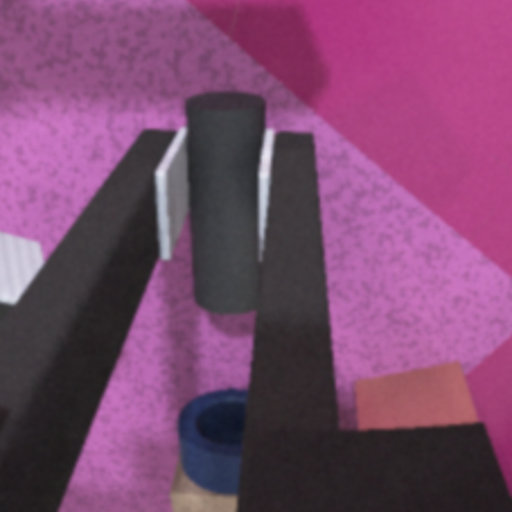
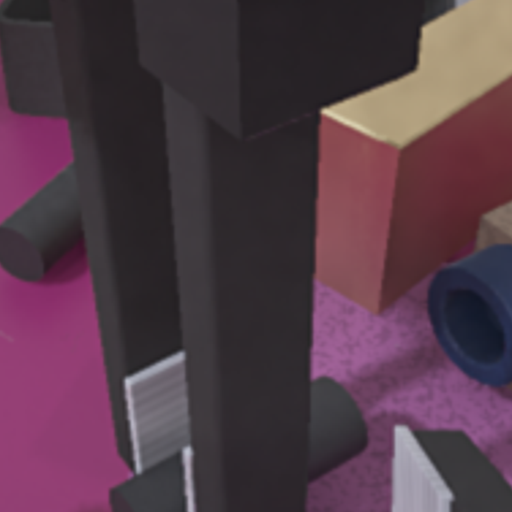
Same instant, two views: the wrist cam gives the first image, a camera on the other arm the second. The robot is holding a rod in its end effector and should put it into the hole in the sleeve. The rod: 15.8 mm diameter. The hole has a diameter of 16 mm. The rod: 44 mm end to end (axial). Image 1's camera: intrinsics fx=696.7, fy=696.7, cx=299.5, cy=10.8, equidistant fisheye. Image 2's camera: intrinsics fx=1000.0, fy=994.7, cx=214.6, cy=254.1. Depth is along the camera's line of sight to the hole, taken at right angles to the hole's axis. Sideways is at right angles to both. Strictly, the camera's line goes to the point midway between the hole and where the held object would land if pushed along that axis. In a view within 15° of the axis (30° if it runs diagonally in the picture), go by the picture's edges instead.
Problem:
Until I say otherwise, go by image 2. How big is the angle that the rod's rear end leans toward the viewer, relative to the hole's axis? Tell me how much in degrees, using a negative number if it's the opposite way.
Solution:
-1
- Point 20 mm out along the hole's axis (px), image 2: (392, 370)
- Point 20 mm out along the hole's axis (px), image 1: (227, 352)
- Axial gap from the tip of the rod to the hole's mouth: 31.7 mm
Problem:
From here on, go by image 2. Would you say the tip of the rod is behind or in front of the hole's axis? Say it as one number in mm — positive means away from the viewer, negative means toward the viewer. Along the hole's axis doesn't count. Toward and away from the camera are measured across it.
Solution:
4.5
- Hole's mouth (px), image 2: (471, 328)
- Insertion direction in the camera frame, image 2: [0.83, -0.36, 0.42]
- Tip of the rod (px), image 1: (230, 296)
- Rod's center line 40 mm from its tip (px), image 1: (225, 119)
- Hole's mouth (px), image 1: (231, 420)
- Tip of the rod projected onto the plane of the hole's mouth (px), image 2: (465, 345)
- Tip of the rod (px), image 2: (339, 414)
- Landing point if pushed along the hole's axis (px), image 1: (235, 406)
